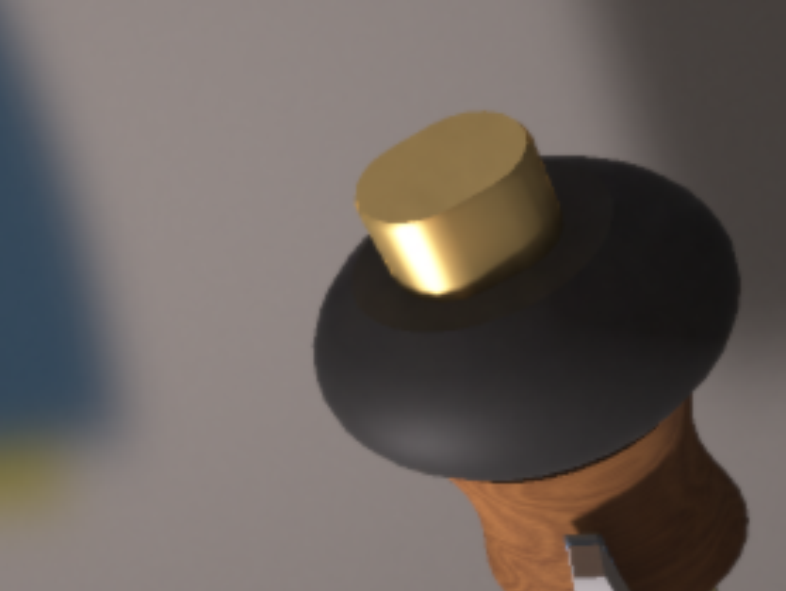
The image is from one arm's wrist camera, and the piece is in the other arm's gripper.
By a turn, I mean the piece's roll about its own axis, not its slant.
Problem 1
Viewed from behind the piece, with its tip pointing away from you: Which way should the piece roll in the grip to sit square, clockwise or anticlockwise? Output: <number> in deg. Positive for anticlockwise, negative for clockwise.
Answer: 24.5
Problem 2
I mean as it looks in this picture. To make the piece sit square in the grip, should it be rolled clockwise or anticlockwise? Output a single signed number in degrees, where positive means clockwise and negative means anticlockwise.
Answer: 24.5
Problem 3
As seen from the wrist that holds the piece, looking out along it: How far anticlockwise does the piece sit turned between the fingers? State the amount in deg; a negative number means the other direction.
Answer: -24.5
